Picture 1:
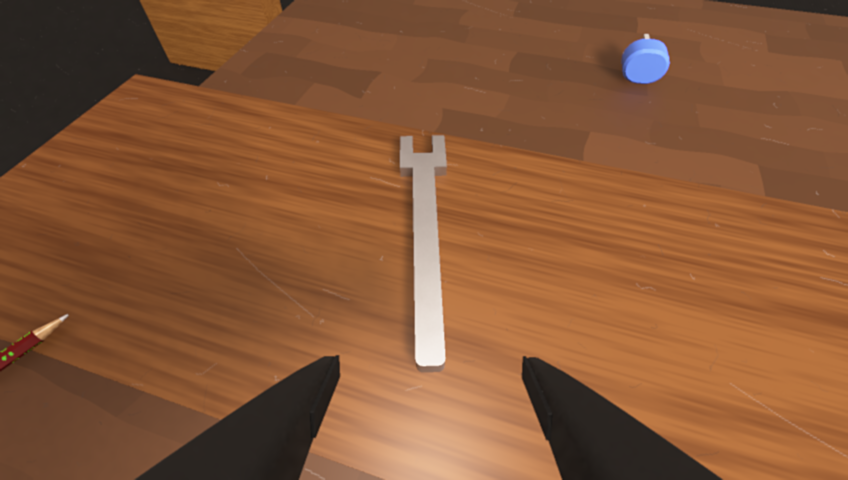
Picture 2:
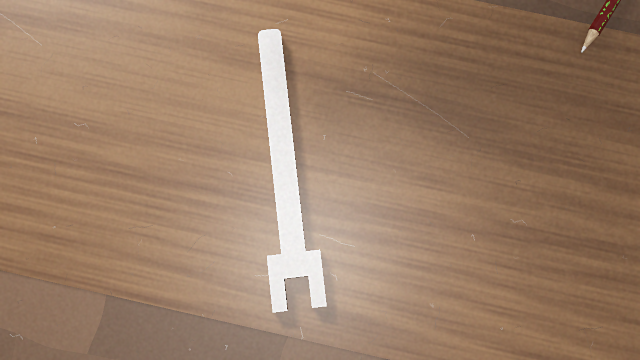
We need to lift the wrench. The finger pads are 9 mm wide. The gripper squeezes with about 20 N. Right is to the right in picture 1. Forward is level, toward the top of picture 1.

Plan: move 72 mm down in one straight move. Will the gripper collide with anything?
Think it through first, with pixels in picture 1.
Path of the gripper's tip: (430, 366) to (430, 424)
Height above the table: 81 mm to 9 mm
Nothing is in the way.
Answer: No

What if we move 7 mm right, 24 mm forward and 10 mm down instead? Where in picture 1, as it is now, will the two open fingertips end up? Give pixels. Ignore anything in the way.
(368, 319) and (527, 320)

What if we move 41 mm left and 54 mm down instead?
(270, 412) and (412, 414)
